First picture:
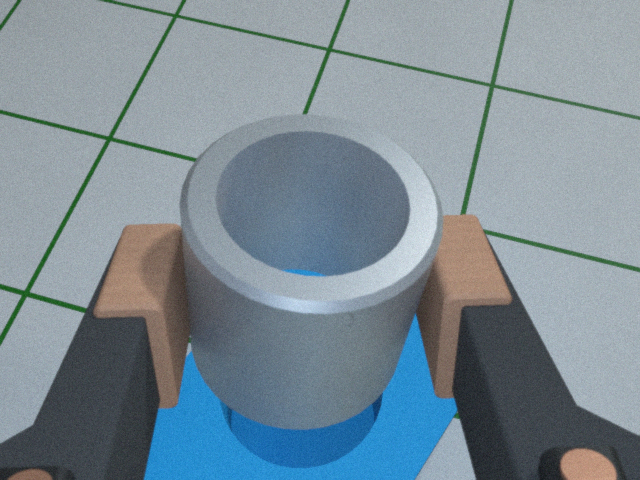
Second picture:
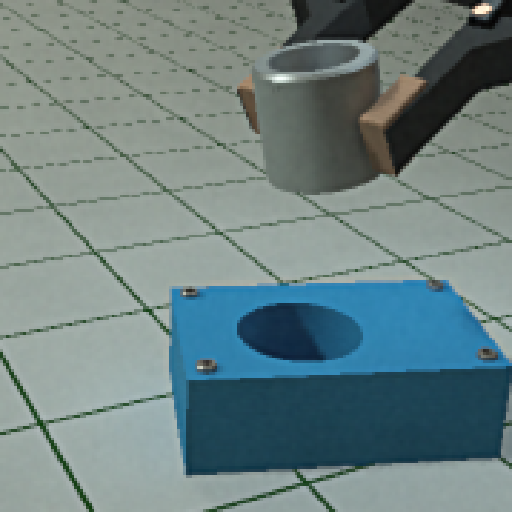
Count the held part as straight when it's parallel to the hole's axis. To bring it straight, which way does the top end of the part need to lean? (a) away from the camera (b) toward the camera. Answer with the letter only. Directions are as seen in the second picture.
a
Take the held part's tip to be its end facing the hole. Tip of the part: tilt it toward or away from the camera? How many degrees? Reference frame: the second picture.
Toward, 4°
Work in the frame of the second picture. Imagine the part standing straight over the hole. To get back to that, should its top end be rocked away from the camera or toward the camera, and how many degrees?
Away from the camera, 4 degrees.
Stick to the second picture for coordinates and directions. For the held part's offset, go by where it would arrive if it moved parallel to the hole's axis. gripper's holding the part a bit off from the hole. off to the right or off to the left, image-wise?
to the right
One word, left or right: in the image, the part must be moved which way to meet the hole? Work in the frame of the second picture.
left
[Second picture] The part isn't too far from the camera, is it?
Yes, it is.
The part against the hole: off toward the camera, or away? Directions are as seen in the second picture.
away
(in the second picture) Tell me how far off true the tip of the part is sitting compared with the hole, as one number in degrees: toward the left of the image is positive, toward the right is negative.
-10°
